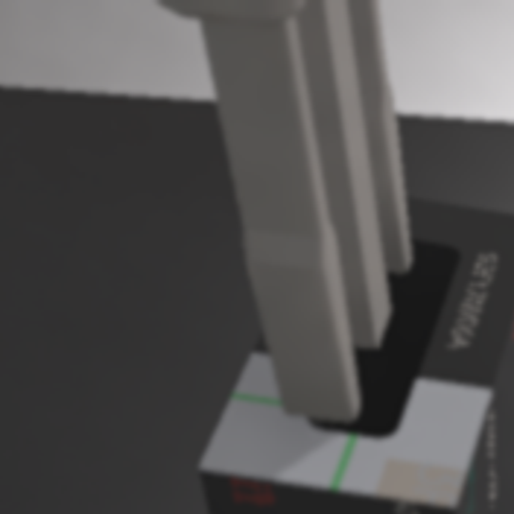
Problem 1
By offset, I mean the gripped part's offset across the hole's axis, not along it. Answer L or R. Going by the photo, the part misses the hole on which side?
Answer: L

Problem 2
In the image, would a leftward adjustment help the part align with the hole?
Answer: No

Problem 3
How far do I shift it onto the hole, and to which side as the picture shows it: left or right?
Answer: 2.4 mm to the right

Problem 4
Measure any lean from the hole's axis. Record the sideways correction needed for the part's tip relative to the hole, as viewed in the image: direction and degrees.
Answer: Left, 2°

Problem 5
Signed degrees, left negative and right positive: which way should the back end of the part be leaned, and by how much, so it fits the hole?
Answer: +2°
